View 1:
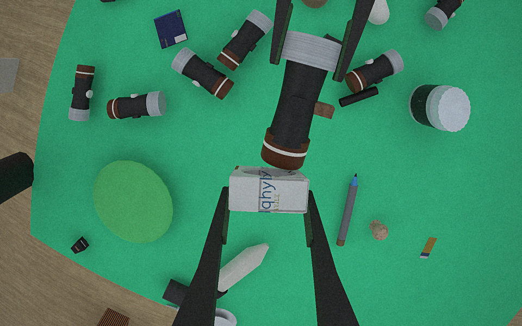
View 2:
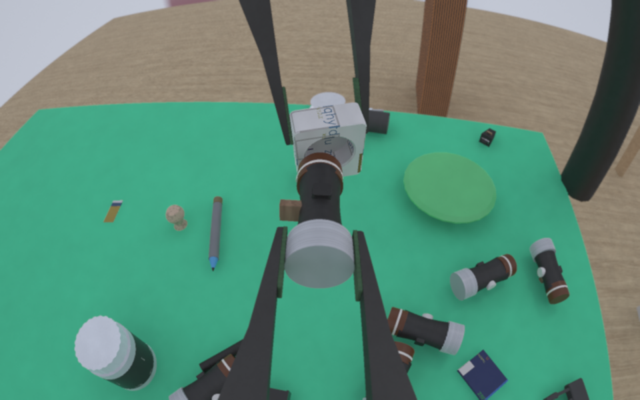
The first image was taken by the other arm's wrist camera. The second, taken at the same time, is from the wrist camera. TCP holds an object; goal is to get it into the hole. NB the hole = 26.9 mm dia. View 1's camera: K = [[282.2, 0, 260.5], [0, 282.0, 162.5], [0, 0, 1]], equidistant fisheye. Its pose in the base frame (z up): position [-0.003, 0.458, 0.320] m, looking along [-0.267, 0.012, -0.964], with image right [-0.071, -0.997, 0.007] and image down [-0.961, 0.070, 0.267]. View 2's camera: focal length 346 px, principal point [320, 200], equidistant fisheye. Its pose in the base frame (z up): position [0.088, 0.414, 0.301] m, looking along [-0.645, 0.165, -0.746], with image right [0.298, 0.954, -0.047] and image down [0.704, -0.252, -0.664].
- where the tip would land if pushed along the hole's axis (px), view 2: [318, 161]
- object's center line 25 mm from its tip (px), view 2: [319, 200]
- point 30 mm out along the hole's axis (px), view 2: [342, 201]
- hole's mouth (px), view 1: [268, 171]
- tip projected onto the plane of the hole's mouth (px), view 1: [280, 171]
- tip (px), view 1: [281, 160]
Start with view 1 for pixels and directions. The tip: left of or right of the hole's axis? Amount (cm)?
0.64 cm right
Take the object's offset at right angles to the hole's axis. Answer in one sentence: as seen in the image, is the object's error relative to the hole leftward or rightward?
Its error is rightward.
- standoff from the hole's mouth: 0.58 cm
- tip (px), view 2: [320, 169]
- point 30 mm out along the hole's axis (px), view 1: [271, 114]
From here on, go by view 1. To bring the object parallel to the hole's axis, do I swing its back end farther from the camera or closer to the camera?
farther
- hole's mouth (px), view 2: [330, 154]
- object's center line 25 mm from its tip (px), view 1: [293, 116]
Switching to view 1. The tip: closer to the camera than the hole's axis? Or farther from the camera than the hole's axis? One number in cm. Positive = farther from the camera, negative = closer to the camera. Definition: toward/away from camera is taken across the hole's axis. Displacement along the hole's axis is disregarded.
0.44
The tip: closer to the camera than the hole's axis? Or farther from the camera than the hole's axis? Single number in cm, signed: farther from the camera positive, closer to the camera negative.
0.44
